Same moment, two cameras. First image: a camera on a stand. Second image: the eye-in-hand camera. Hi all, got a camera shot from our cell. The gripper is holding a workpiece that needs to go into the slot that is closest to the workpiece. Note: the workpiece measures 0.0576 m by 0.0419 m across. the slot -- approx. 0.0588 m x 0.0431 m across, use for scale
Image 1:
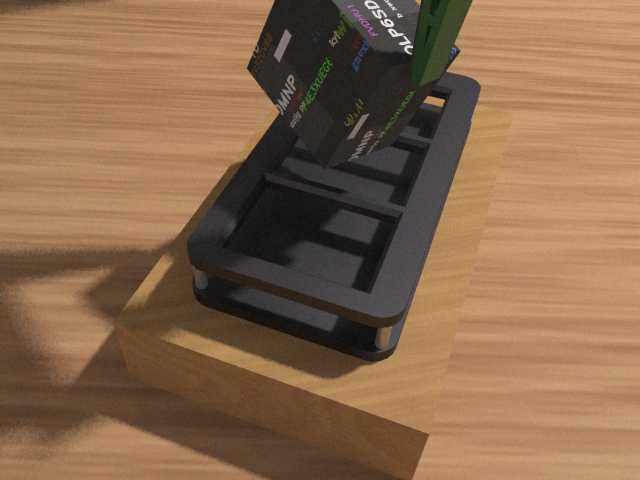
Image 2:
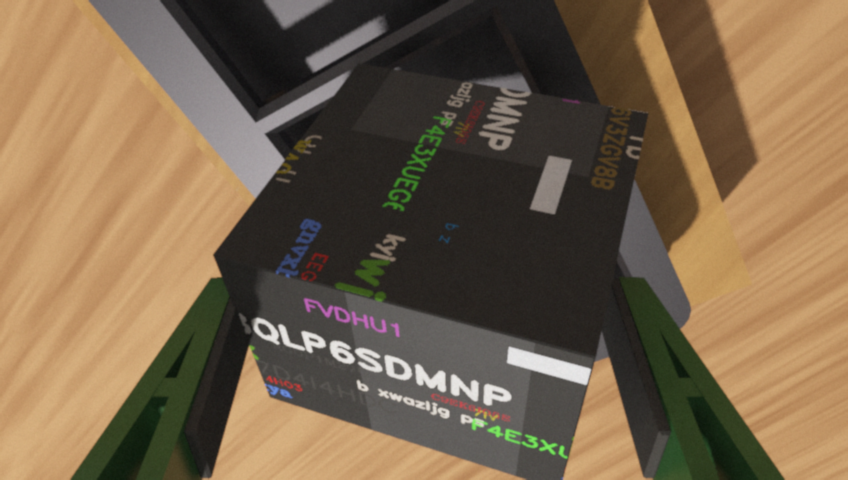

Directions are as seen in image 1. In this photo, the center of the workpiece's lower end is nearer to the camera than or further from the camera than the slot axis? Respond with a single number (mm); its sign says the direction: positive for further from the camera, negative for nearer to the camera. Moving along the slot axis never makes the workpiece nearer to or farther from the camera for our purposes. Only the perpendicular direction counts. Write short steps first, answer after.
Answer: Image 1: leading end at (320, 108), slot at (351, 155)
Image 2: leading end at (491, 168), slot at (424, 153)
Let g be the gap along the axis, d the offset away from image 1's camera, and s the offset to the right in image 1
s ≈ -15.7 mm
In image 1 it looks 18.8 mm out along the axis: 0.79 g + 0.62 d + 0.02 s = 18.8
In image 2 it looks 14.6 mm across the axis (right is positive): 0.74 d - 0.67 s = 14.6
Solving: g = 19.9 mm, d = 5.5 mm
Final answer: +5.5
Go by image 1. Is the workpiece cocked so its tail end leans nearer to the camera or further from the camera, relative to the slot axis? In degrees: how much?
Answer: 6° nearer
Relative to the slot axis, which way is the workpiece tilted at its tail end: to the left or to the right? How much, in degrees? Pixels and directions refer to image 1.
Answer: 21° right
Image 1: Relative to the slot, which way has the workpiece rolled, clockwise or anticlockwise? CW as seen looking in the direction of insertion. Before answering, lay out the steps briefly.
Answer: Across its leading end, its midline runs from (283, 61) to (359, 157)
Matched to the slot, that would run from (263, 72) to (376, 143)
So it's rolled about 30° clockwise
Final answer: Clockwise
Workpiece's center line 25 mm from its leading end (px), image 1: (344, 65)
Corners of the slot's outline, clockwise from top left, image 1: (308, 114), (426, 144), (402, 202), (273, 166)
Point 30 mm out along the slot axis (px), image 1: (358, 98)
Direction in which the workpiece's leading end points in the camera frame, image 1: [-0.39, 0.54, 0.74]
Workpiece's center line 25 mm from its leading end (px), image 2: (456, 250)
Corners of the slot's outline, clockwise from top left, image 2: (275, 136), (492, 18), (569, 169), (370, 258)
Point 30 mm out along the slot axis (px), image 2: (421, 222)
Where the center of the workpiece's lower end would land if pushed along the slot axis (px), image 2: (486, 126)
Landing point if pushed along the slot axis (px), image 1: (317, 145)
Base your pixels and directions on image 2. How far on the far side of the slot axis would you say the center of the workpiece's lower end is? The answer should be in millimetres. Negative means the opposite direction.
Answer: -6.6
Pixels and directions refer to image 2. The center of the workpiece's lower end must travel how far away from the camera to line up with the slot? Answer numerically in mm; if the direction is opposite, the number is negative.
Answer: +6.6
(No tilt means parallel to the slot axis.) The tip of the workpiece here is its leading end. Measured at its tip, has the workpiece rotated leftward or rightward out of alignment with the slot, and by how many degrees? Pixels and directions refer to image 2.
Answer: Rightward, 19°
